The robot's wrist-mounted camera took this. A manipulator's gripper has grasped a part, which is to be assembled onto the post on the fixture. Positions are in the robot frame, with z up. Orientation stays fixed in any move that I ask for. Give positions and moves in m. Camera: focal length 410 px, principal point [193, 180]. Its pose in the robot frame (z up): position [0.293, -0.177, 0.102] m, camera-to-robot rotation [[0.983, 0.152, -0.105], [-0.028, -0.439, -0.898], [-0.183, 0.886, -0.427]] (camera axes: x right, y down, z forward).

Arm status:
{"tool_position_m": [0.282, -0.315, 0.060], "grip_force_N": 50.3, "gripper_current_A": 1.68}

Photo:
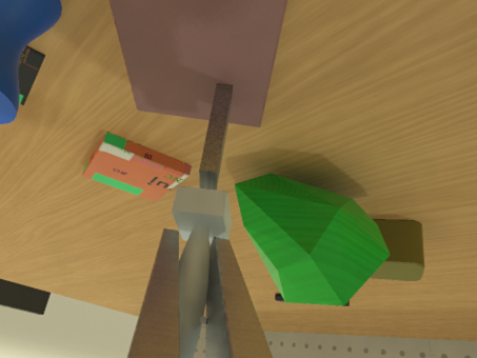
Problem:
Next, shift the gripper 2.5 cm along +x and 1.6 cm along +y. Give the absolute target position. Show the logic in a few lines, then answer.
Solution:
Now at [0.282, -0.315, 0.060]
Move by [0.025, 0.016, 0.000]
x: 0.282 + 0.025 = 0.307
y: -0.315 + 0.016 = -0.299
z: 0.060 + 0.000 = 0.060
So: [0.307, -0.299, 0.060]

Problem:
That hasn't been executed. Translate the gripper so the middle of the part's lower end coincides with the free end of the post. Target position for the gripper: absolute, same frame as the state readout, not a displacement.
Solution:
[0.282, -0.306, 0.054]
